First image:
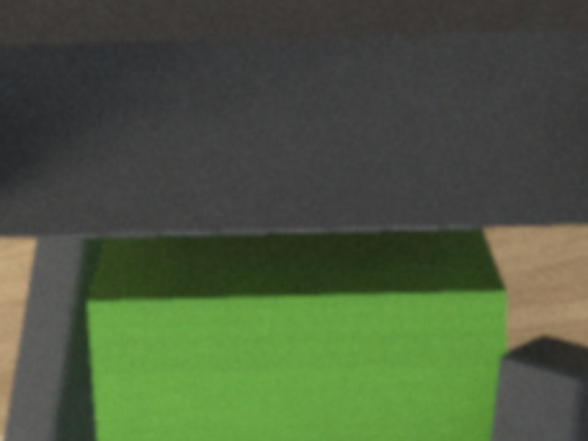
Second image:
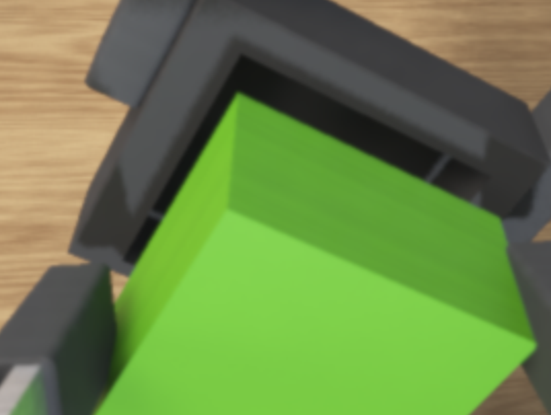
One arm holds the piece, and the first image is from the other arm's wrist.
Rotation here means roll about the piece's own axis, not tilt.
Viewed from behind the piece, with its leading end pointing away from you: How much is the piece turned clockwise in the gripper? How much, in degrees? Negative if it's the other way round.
31.7

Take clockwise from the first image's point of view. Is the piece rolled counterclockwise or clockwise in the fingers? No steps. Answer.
Counterclockwise

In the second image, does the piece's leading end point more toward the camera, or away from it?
Away

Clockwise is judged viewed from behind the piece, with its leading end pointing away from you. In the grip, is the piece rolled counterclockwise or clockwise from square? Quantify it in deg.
31.7° clockwise

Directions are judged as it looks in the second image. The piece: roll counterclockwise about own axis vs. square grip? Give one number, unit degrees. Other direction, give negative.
-31.7
